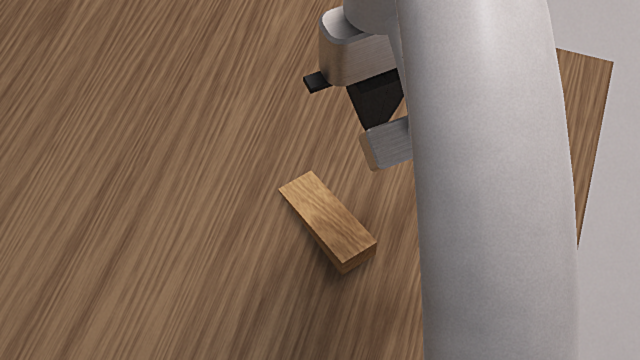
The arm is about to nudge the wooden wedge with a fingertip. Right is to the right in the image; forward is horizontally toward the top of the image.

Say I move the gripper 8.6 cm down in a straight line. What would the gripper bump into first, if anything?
Nothing
